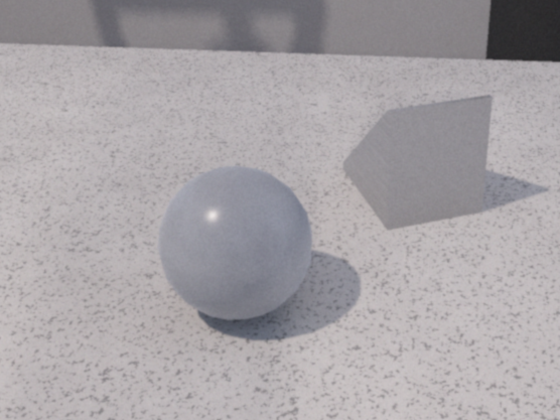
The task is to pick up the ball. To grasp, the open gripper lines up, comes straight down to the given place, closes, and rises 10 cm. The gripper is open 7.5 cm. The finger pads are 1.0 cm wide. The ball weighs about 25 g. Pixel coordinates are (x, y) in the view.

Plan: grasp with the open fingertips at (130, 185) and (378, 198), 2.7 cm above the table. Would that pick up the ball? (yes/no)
no
